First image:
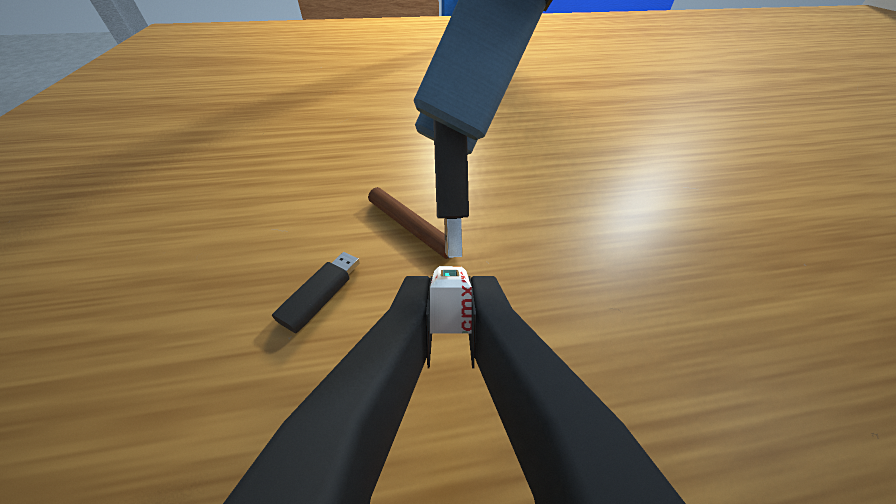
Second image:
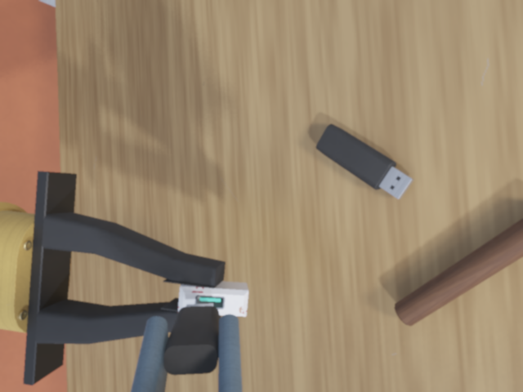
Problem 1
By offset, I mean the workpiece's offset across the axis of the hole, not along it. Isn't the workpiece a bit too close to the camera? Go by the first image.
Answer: Yes
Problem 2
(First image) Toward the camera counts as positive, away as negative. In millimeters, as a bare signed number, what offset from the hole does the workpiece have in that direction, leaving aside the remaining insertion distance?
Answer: 4.0
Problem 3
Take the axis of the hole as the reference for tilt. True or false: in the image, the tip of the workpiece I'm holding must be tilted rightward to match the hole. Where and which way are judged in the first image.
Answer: False
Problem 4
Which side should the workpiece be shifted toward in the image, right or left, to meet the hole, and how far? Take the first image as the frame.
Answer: Left, 1.2 mm
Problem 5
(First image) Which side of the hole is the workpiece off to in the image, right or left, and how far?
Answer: Right, 1.2 mm
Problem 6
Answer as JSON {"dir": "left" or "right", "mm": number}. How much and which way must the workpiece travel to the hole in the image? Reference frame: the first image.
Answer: {"dir": "left", "mm": 1.2}
